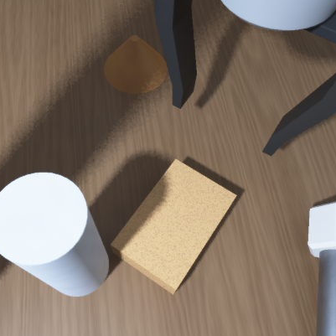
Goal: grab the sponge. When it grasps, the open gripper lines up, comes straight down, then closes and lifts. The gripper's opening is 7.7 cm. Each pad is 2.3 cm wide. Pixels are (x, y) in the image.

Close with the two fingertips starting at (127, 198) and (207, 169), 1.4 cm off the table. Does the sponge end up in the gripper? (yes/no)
no
